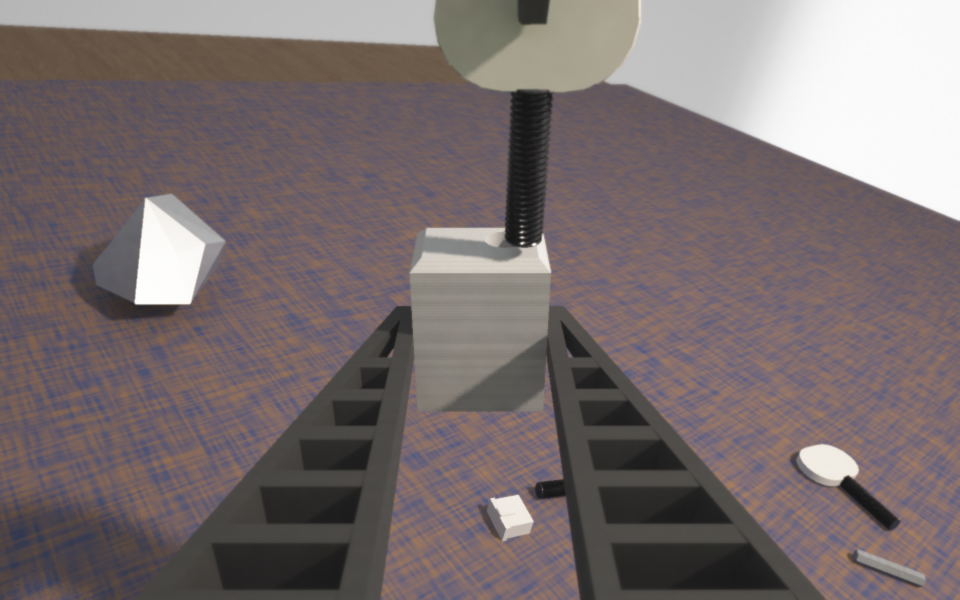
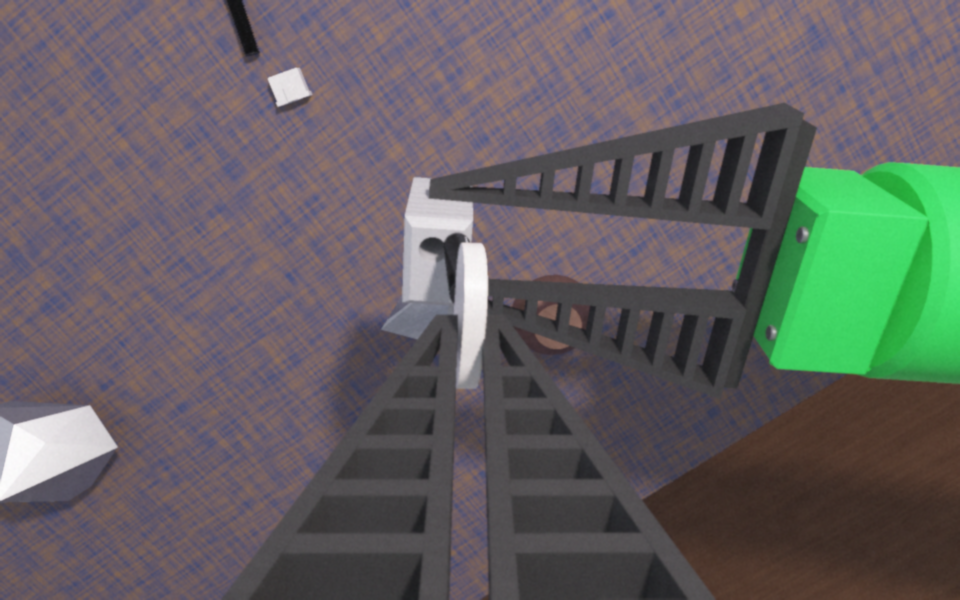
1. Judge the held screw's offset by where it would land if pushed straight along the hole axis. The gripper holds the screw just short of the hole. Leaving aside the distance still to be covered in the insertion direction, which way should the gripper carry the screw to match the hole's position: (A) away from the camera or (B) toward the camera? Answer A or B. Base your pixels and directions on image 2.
A

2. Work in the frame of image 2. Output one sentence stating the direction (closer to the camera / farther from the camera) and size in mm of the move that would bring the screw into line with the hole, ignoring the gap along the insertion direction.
Move it 3.8 mm farther from the camera.

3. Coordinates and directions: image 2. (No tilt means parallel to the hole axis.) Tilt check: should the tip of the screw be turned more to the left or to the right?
right

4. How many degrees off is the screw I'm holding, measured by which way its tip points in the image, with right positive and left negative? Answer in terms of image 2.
-5°

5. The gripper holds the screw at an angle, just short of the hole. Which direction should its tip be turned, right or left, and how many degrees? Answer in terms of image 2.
Right, 5 degrees

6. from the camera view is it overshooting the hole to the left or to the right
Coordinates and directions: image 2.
to the right
